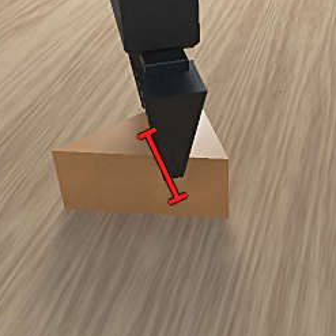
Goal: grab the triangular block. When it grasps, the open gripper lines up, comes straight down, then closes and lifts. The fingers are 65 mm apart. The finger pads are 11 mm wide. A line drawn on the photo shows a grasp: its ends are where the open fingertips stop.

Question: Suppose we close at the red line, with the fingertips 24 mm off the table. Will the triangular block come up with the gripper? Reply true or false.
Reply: true
